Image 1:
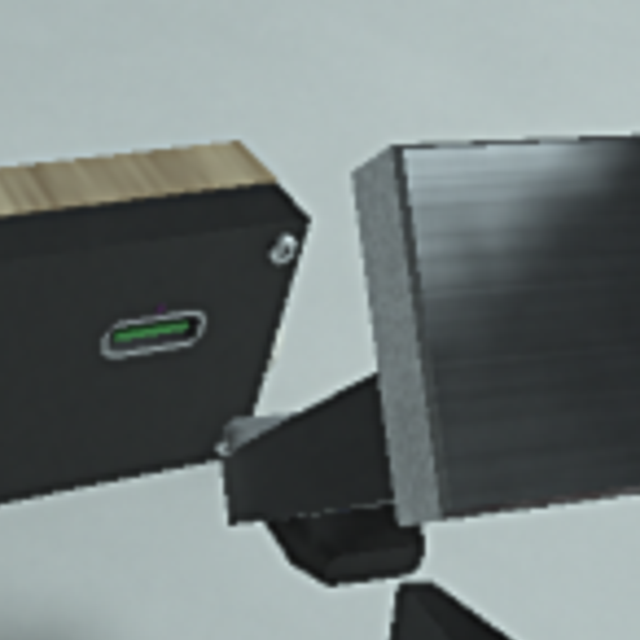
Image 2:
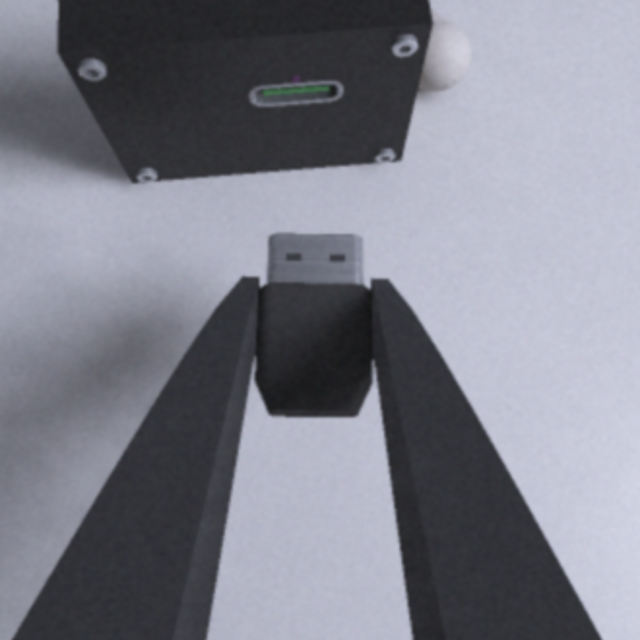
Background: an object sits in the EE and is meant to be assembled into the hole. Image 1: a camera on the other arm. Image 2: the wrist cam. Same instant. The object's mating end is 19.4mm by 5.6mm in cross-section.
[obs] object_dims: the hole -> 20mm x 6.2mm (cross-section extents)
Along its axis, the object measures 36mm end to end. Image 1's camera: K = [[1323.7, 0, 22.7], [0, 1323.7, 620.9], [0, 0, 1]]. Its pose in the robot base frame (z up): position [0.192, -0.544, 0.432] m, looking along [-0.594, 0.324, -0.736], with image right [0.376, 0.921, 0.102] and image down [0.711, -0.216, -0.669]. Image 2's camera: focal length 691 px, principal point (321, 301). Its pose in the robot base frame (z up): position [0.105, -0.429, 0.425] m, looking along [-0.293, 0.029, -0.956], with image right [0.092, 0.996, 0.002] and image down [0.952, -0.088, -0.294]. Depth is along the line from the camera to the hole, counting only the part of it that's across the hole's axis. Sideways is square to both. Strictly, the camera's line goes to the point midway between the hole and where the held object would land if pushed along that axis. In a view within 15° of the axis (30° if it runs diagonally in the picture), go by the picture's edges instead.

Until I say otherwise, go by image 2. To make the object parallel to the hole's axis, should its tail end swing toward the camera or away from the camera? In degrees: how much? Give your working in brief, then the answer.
If it were straight, the object would be seen about 68° from end-on
It's seen about 64° from end-on
Its tail end leans 68 - 64 = 4° toward the camera, so its leading end points away from the camera
So: Away, 4°
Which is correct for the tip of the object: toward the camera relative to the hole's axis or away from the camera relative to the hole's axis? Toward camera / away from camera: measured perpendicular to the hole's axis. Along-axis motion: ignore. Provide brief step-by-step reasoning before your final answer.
Image 2: leading end at (315, 239), hole at (296, 93)
Image 1: leading end at (275, 427), hole at (154, 334)
Let g be the gap along the axis, d the offset away from image 2's camera, and s the offset to the right in image 2
s ≈ 1.2 mm
In image 2 it looks 28.8 mm out along the axis: 0.83 g + 0.56 d = 28.8
In image 1 it looks 6.8 mm across the axis (right is positive): -0.6 d + 0.8 s = 6.8
Solving: g = 41.3 mm, d = -9.7 mm
So: Toward
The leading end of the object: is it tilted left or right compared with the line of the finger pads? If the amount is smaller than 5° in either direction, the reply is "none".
none
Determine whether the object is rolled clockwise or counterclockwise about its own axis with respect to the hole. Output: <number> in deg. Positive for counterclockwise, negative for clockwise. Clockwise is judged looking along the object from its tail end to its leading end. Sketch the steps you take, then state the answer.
Across its leading end, its midline runs from (268, 238) to (363, 240)
Matched to the hole, that would run from (268, 238) to (363, 239)
So it's rolled about 1° clockwise
So: -1
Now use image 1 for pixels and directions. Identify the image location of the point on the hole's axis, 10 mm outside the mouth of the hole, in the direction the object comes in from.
(177, 364)
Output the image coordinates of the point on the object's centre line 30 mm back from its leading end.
(355, 540)
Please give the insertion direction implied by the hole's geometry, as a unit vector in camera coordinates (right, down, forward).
[-0.38, -0.71, 0.59]
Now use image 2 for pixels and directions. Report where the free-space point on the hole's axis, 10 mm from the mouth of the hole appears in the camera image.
(300, 131)
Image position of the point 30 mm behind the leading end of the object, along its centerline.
(313, 381)
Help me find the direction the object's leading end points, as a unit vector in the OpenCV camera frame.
[0.01, -0.93, 0.36]
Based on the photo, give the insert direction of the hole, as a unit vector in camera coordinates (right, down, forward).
[-0.09, -0.95, 0.29]
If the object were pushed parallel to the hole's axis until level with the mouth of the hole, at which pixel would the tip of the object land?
(299, 68)
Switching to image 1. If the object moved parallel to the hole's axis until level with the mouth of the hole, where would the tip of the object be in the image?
(167, 290)
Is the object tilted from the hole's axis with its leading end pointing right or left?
Right
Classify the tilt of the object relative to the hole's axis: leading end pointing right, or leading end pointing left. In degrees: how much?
Right, 2°
